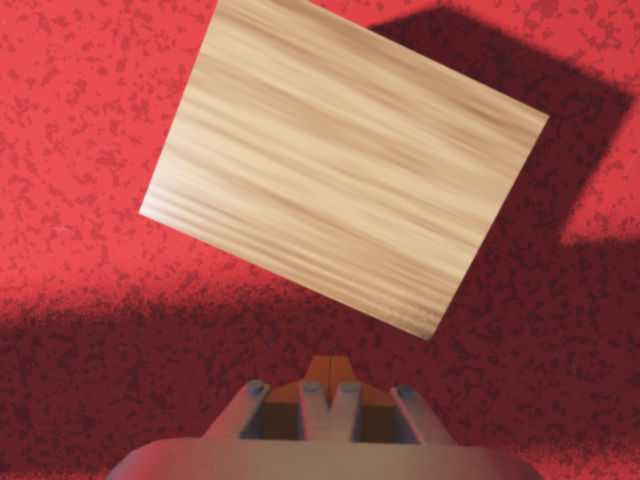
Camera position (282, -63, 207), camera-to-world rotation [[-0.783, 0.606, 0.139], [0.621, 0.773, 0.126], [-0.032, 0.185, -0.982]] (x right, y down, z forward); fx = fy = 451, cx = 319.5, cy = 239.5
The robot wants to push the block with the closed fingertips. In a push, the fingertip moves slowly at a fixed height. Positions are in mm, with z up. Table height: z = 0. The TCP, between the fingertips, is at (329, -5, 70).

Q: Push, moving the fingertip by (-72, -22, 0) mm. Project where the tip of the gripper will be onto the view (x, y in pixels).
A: (472, 195)

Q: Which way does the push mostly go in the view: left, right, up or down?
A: up

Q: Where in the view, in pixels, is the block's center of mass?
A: (336, 162)

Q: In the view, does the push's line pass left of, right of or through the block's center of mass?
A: Right of it

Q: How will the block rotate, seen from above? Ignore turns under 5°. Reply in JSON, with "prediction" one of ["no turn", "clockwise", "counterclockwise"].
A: {"prediction": "counterclockwise"}

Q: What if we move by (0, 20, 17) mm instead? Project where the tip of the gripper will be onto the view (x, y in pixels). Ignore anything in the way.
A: (371, 462)

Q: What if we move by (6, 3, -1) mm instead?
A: (323, 399)

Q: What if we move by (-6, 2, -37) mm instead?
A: (345, 334)

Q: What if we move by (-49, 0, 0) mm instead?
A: (453, 296)

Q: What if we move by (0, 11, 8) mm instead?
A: (352, 423)

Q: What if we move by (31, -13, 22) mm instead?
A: (216, 452)

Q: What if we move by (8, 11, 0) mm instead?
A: (331, 422)

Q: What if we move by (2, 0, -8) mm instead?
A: (326, 376)
